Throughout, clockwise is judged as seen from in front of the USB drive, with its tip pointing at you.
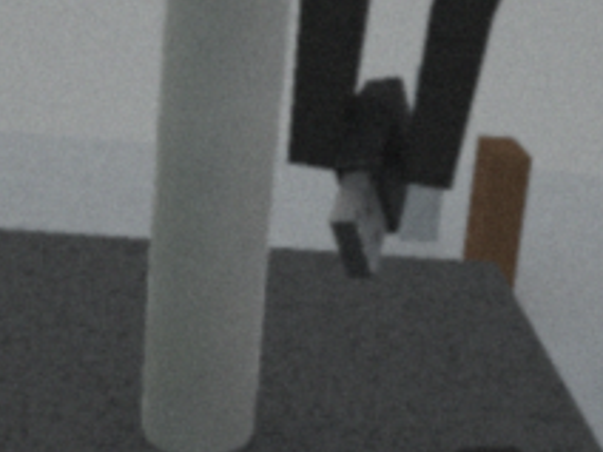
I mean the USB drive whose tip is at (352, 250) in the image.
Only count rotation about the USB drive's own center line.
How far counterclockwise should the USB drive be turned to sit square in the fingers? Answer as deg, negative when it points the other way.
-18
